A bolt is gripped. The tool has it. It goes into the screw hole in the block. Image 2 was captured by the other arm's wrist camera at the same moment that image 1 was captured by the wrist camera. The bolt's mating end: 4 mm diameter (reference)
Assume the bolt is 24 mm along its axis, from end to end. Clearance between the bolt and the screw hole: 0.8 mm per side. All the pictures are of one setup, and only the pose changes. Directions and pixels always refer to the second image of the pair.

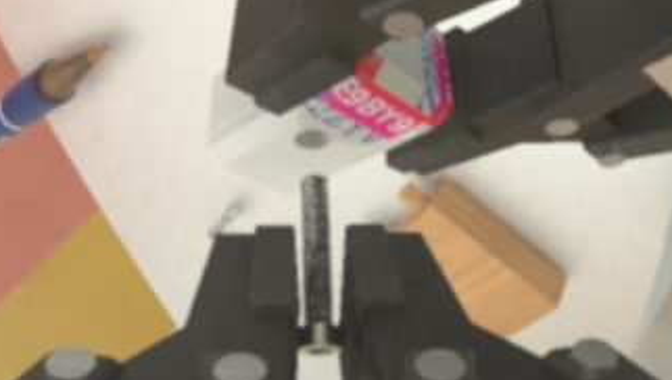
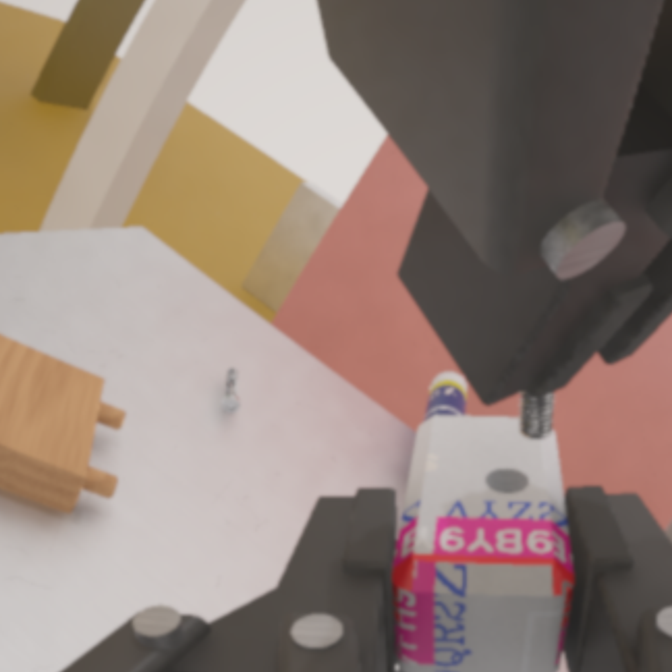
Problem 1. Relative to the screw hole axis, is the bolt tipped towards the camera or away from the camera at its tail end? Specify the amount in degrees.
towards, 1°
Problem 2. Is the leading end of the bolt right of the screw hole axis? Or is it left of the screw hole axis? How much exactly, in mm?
right, 3.0 mm
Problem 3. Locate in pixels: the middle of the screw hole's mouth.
(507, 480)

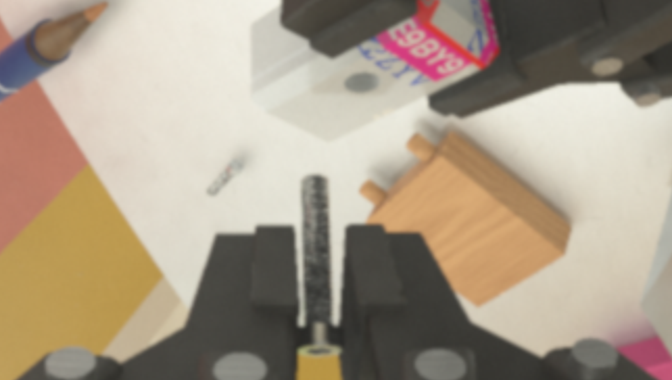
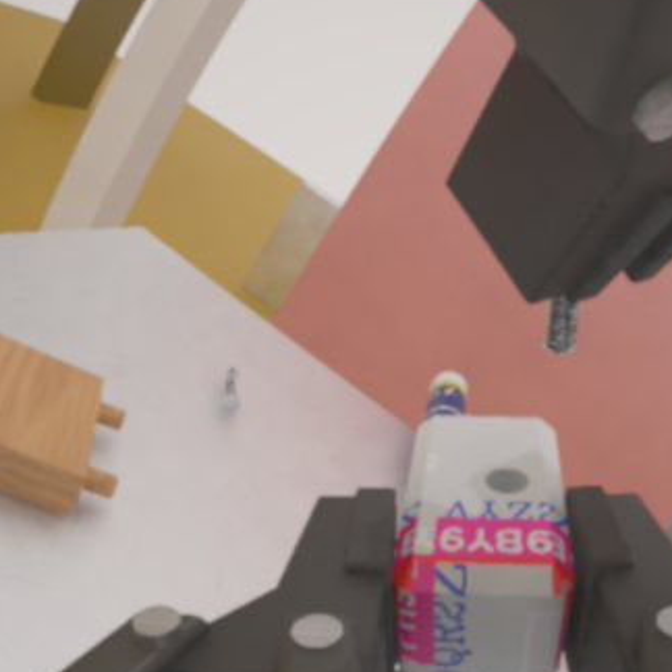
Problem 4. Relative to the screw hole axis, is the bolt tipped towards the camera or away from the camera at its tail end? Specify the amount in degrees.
towards, 1°
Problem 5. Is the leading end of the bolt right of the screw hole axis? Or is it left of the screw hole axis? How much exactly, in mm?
right, 5.3 mm
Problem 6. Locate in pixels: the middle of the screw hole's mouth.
(507, 480)

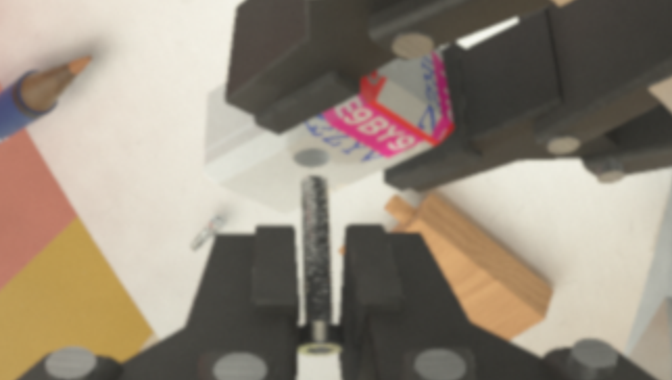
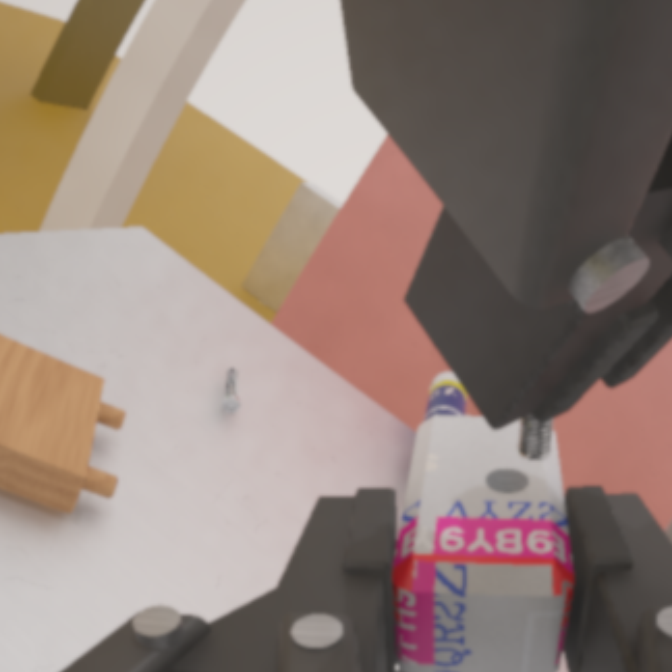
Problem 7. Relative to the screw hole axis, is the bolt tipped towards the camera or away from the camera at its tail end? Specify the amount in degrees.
towards, 1°
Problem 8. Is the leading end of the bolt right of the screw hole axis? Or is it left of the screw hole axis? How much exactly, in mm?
right, 3.0 mm
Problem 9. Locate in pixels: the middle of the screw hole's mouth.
(507, 480)

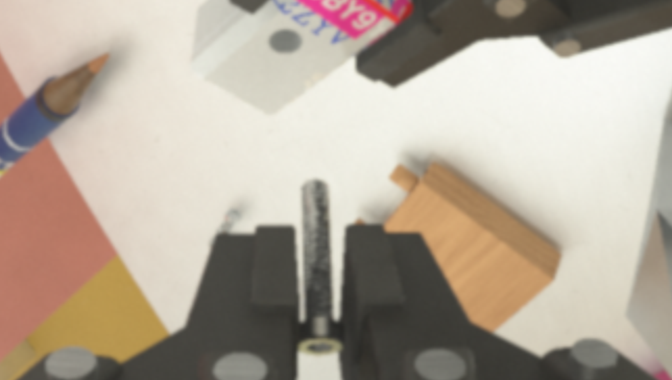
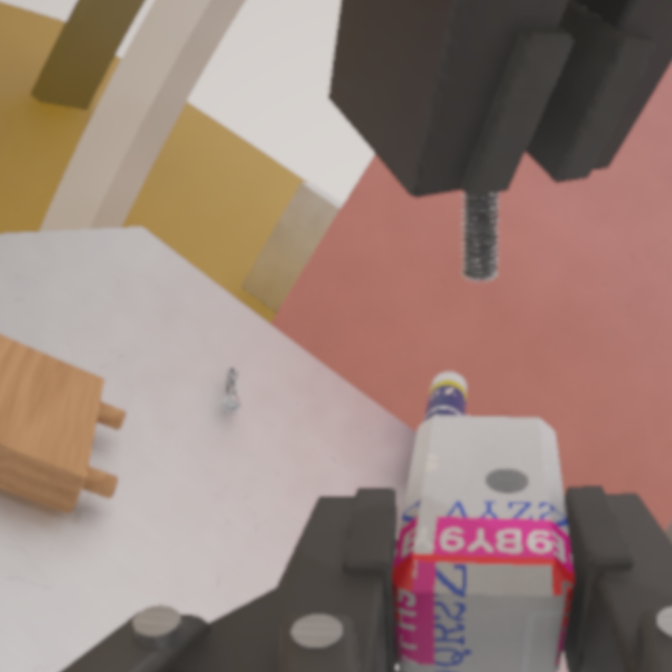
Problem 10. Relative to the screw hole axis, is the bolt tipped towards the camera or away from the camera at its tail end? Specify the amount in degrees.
0°
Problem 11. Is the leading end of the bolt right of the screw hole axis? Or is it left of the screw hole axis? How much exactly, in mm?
left, 4.0 mm
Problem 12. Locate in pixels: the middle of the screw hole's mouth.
(507, 480)

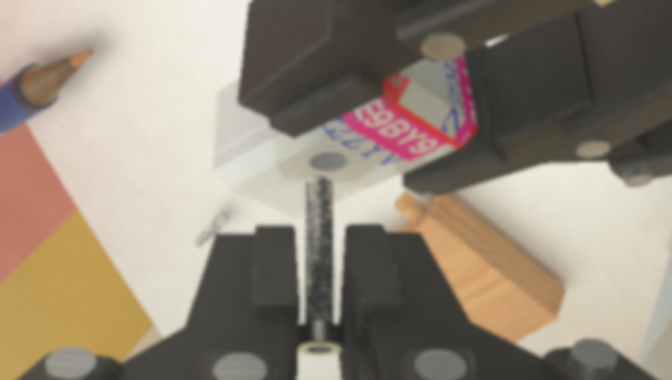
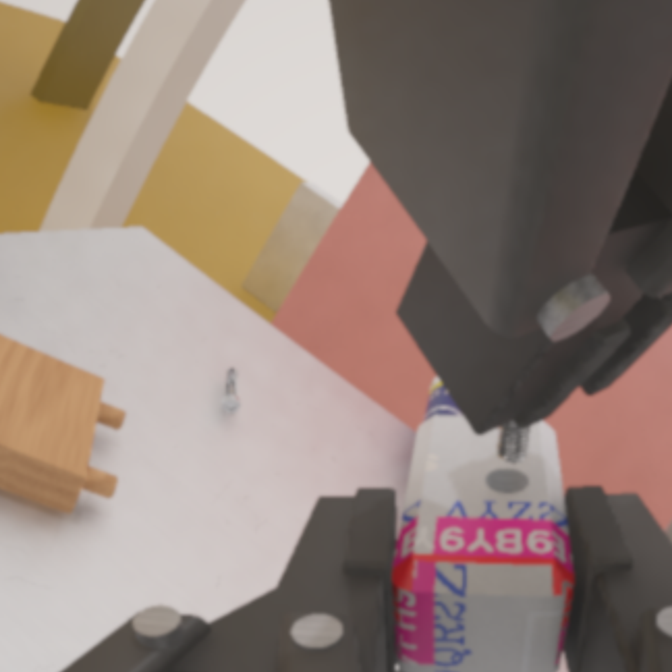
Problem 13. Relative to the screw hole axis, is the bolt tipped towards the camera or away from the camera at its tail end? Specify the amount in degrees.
towards, 1°
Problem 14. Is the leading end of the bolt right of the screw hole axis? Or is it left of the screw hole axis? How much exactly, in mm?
right, 0.3 mm
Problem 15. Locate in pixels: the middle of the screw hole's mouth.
(507, 480)

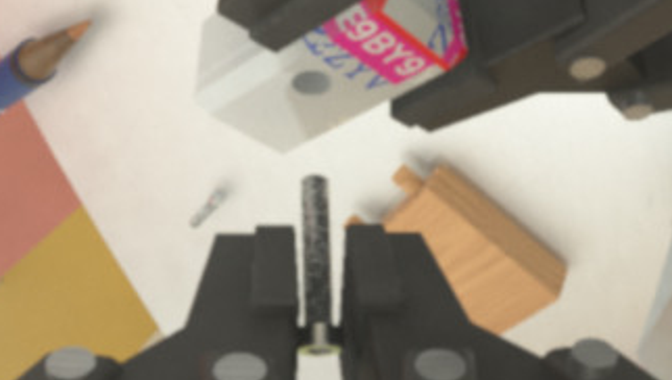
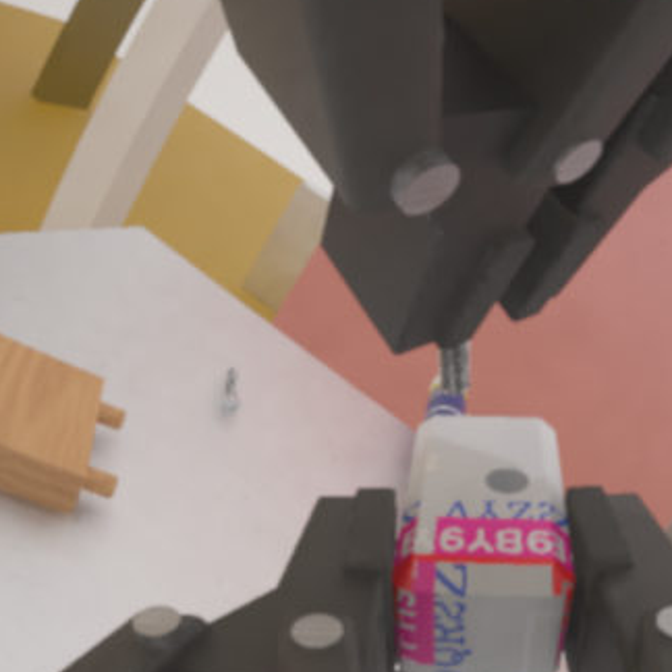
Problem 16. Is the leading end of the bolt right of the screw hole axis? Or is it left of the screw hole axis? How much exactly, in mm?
left, 7.0 mm
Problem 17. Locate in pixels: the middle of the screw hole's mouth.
(507, 480)
